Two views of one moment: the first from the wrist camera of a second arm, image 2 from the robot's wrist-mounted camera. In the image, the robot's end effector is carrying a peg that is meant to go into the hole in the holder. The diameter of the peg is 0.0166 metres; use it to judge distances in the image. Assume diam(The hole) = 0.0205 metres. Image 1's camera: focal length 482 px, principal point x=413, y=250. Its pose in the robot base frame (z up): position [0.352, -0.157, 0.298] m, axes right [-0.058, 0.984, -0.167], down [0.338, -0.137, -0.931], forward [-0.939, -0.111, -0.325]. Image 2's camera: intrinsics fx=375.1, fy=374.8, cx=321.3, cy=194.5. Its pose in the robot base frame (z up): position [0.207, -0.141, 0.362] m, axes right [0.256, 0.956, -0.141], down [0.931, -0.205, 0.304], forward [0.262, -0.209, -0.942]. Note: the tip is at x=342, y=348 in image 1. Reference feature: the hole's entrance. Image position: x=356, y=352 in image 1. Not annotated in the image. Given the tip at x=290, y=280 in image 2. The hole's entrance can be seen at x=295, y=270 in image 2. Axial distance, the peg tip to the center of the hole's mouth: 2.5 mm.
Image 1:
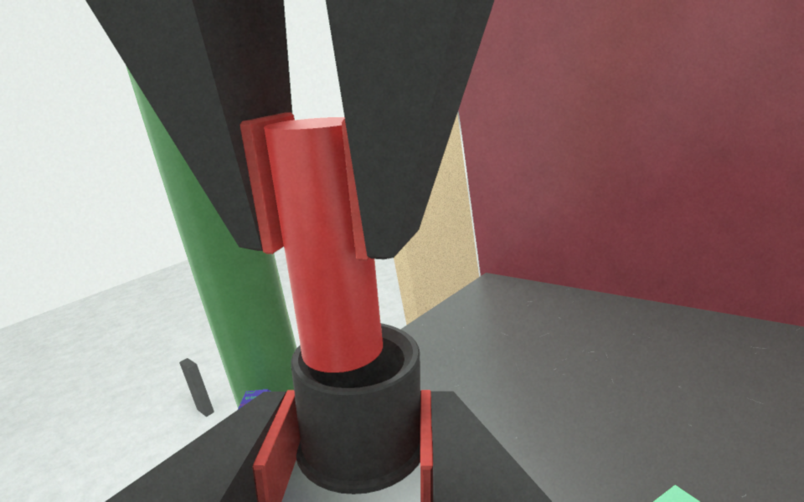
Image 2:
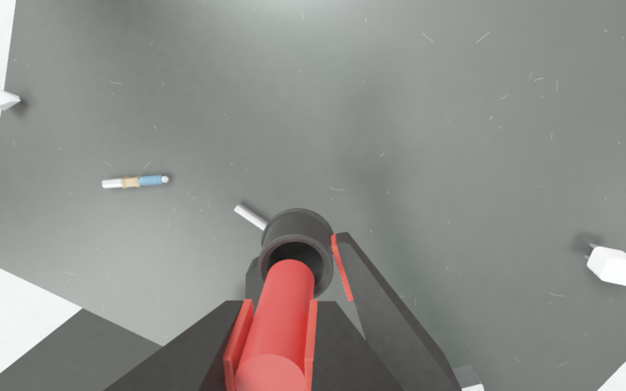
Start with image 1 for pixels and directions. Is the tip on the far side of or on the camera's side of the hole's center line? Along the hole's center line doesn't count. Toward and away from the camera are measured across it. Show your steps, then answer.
Image 1: tip at x=342, y=348, hole at x=356, y=352
Image 2: tip at x=290, y=280, hole at x=295, y=270
Let g be the gap along the axis, d the offset away from image 1's camera, and s the offset to the right in image 1
s ≈ -2.7 mm
In image 1 it looks 1.1 mm out along the axis: 0.84 g + 0.54 d + 0.01 s = 1.1
In image 2 it looks 3.8 mm out along the axis: 0.48 g - 0.73 d - 0.49 s = 3.8
Solving: g = 2.5 mm, d = -1.8 mm
=> Camera's side
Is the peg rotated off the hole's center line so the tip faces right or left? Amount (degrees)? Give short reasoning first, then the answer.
Tip at x=342, y=348
30 mm back along its center line: x=324, y=209
If it were straight, that would be at x=331, y=208
The difference has a component of 6.9 px left
At about 5.5 px/mm, that's 6.9 / 5.5 = 1.3 mm
Its back end leans asin(1.3 / 30) = 2° that way, so its tip points right
=> 2° right
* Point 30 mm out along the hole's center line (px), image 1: x=347, y=218
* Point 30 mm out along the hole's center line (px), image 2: x=289, y=322
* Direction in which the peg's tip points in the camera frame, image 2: [0.03, -0.31, 0.95]
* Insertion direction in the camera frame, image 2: [-0.01, -0.29, 0.96]
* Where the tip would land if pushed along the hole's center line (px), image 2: x=290, y=277
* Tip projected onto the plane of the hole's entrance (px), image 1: x=343, y=358
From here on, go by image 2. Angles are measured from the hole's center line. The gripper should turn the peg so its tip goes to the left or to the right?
So the tip goes to the left.
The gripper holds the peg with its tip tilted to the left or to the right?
The tip is tilted to the right.
